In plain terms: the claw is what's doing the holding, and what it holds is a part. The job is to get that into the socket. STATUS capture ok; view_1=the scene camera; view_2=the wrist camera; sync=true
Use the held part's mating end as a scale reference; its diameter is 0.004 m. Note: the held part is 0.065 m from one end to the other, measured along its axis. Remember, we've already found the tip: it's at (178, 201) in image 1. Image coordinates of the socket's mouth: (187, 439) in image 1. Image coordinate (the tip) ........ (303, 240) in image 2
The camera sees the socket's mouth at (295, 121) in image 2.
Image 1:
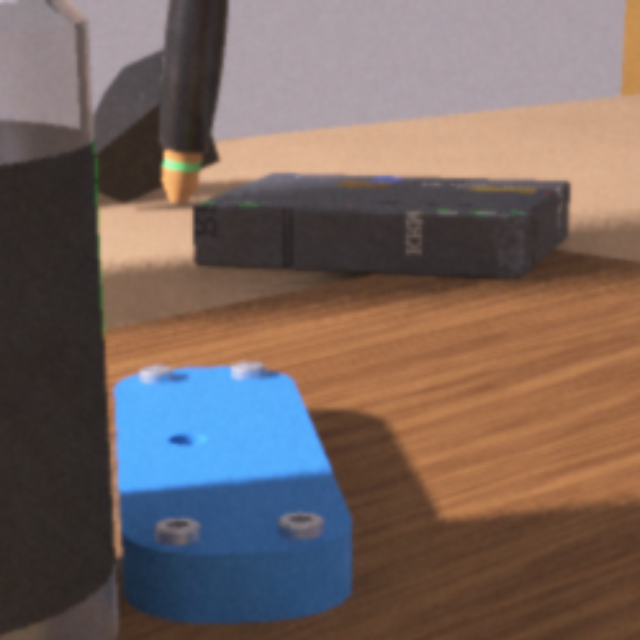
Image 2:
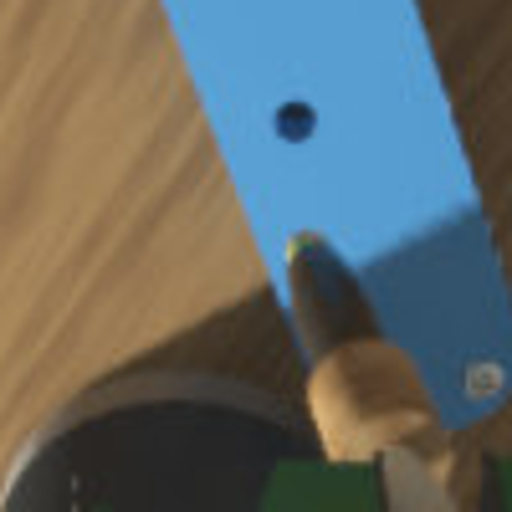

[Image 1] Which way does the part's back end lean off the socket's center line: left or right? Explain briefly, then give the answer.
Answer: Tip at (178, 201)
10 mm back along its center line: (188, 107)
If it were straight, that would be at (175, 106)
The difference has a component of 12.9 px right
At about 9.32 px/mm, that's 12.9 / 9.32 = 1.4 mm
Its back end leans asin(1.4 / 10) = 8° that way, so its tip points left
Answer: right
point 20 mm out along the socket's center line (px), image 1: (181, 263)
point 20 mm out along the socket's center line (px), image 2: (302, 207)
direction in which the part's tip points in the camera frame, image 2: [-0.11, -0.53, 0.84]
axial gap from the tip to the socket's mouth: 26.8 mm
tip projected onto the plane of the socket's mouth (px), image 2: (294, 122)
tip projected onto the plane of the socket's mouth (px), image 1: (186, 439)
